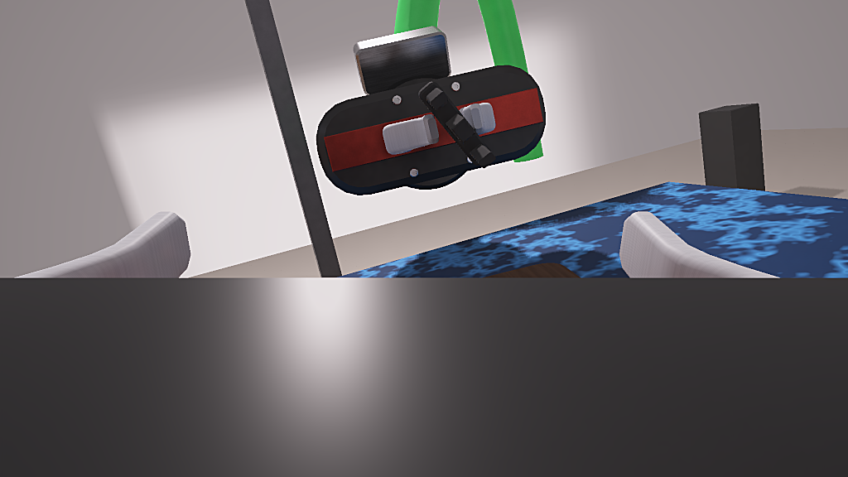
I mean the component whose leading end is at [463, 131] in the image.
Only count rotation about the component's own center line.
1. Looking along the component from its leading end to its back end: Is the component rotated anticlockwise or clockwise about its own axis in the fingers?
anticlockwise
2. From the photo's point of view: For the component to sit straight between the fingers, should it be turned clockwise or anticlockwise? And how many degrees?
clockwise, 28 degrees
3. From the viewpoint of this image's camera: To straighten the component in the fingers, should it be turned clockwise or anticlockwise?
clockwise
